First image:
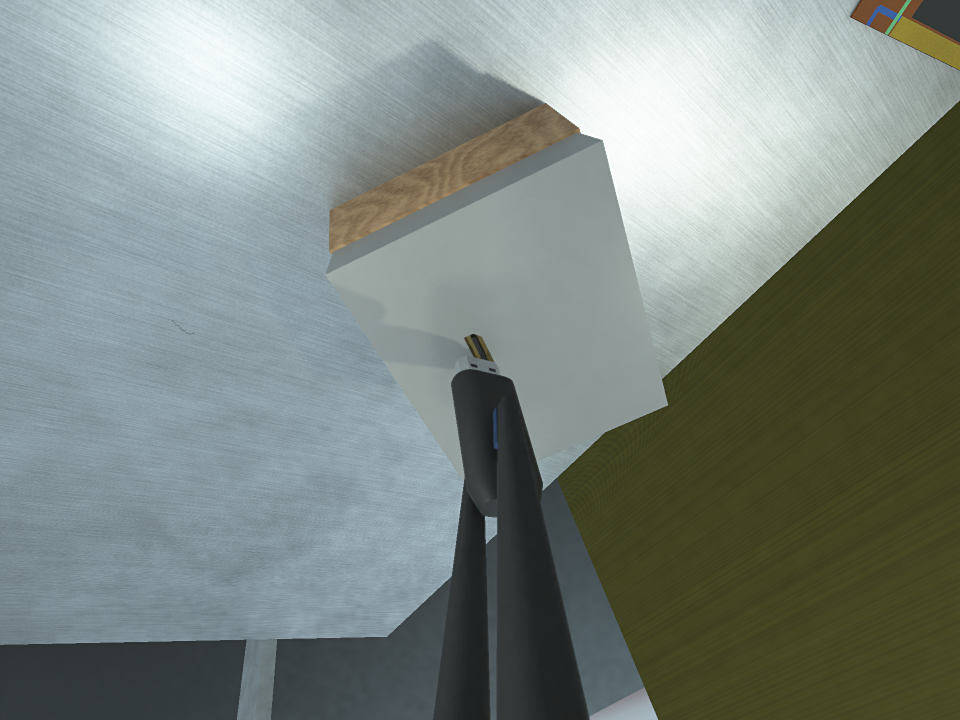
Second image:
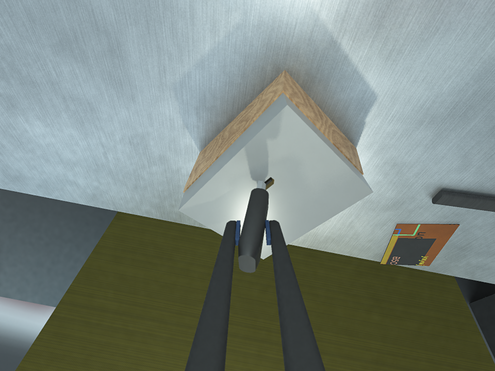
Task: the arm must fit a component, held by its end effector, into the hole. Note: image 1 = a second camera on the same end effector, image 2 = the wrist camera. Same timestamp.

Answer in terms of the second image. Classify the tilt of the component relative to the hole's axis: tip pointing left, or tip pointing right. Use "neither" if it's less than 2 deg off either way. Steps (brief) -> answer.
Tip at (261, 189)
50 mm back along its center line: (247, 263)
If it were straight, that would be at (266, 260)
The difference has a component of 19.7 px left
At about 2.24 px/mm, that's 19.7 / 2.24 = 8.8 mm
Its rear end leans asin(8.8 / 50) = 10° that way, so its tip points right
Answer: right
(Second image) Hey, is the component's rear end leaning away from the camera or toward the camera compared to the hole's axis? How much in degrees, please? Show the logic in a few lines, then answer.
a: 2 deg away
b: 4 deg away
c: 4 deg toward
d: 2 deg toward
If it were straight, the component would be seen about 39° from end-on
It's seen about 43° from end-on
Its rear end leans 43 - 39 = 4° away from the camera, so its tip points toward the camera
Answer: b
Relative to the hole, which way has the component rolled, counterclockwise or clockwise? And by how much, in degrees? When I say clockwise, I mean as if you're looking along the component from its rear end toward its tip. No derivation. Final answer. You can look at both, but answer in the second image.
44 deg counterclockwise
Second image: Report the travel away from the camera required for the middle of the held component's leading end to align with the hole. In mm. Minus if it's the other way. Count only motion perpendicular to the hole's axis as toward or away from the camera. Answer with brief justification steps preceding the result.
The second image: tip at (261, 189), hole at (265, 186)
The first image: tip at (478, 363), hole at (480, 352)
Let g be the gap along the axis, d the offset away from the second image's camera, and s the offset to the right in the second image
s ≈ -2.0 mm
In the second image it looks 1.7 mm out along the axis: 0.62 g + 0.78 d + 0.01 s = 1.7
In the first image it looks -1.8 mm across the axis (right is positive): 0.83 d + 0.56 s = -1.8
Solving: g = 3.8 mm, d = -0.8 mm
Answer: 0.8
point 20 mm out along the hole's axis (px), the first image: (492, 388)
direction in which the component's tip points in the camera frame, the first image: [-0.15, -0.66, 0.73]
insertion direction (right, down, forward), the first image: [-0.16, -0.52, 0.84]
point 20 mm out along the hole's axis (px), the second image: (266, 208)
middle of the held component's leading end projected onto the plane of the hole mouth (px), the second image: (261, 185)
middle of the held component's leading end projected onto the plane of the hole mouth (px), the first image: (476, 357)
